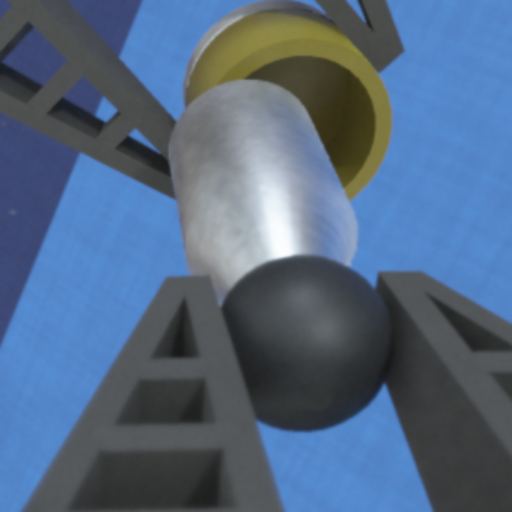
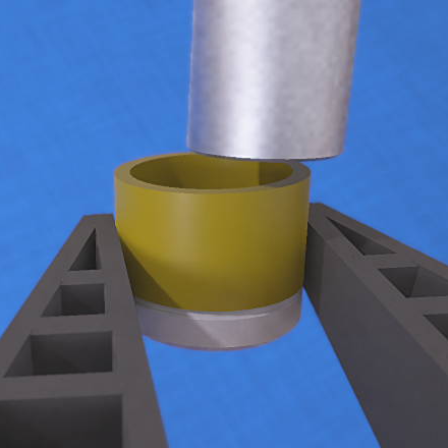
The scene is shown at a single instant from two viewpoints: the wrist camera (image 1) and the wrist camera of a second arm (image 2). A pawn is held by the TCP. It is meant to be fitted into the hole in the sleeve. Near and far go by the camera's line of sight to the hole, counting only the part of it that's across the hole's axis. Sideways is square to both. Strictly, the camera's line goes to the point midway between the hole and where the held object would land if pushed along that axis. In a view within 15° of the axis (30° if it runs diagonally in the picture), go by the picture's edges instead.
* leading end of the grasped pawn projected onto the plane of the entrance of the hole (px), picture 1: (237, 138)
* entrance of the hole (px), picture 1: (294, 136)
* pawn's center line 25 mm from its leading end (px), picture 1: (267, 234)
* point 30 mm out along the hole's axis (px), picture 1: (339, 224)

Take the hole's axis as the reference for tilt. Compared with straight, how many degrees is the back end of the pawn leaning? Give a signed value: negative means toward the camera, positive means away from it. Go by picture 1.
+3°

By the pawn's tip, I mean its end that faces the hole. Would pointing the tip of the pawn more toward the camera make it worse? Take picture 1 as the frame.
Yes

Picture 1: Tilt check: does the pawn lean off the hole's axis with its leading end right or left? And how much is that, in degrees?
2 degrees right
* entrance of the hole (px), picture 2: (209, 169)
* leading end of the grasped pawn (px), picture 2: (262, 150)
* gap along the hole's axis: 3.6 mm
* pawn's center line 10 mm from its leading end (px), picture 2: (268, 78)
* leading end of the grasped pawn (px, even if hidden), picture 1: (240, 147)
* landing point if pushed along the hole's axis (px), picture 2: (261, 176)

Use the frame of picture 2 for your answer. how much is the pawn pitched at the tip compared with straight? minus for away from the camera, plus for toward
+3°
